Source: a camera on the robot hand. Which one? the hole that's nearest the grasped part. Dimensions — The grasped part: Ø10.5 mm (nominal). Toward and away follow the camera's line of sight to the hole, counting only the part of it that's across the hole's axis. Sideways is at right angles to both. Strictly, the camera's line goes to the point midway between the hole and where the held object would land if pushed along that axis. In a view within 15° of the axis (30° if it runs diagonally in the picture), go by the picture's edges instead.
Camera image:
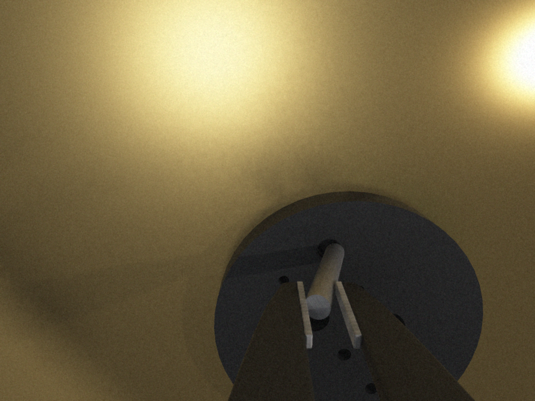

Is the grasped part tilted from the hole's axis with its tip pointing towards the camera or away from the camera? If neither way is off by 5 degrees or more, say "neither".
away
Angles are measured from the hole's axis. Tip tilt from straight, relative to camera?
10.2° away from the camera.
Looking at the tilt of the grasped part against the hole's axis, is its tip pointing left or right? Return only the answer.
right
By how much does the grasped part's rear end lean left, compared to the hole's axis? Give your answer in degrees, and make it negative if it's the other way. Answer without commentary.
12.6
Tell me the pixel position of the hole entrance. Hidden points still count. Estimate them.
(328, 250)
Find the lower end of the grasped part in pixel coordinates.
(334, 252)
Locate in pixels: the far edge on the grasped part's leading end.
(337, 261)
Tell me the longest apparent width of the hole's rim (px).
22
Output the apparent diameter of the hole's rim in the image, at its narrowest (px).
20
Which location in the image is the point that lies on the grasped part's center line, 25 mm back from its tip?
(329, 268)
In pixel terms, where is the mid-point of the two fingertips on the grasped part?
(318, 286)
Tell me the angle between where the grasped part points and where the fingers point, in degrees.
16.2
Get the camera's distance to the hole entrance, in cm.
22.0 cm
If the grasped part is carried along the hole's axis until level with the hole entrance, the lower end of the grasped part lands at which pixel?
(334, 250)
